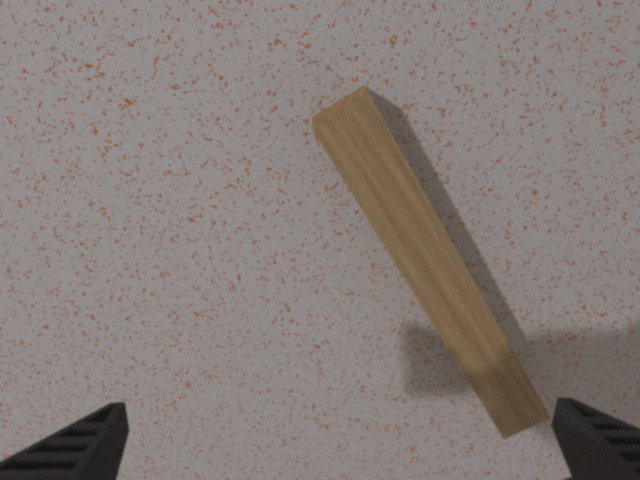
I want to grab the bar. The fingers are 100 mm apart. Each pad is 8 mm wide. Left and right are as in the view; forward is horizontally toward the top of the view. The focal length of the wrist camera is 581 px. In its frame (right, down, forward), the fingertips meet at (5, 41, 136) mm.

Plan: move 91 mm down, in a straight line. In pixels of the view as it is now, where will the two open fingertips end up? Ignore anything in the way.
(193, 248) and (458, 248)

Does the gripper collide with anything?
No.
